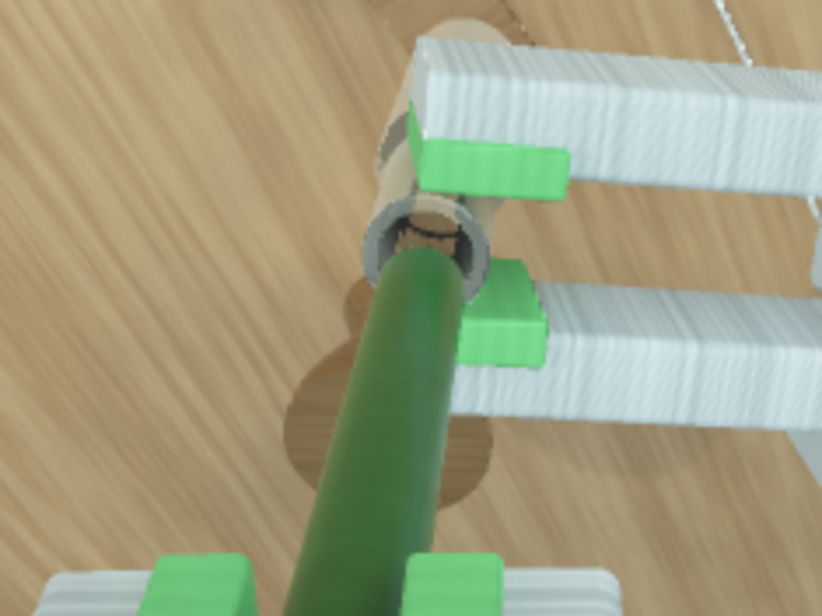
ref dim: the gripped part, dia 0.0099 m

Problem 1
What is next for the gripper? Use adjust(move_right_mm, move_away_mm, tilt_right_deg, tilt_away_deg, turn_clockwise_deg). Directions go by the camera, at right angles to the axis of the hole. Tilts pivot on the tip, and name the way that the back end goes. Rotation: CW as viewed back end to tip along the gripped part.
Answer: adjust(-0.2, -1.4, 0, 0, 0)
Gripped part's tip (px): (421,289)
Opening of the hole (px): (425,258)
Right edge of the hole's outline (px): (473,268)
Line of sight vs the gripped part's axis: 20°
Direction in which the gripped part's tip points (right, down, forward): [0.01, -0.39, 0.92]
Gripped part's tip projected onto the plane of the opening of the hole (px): (425,269)
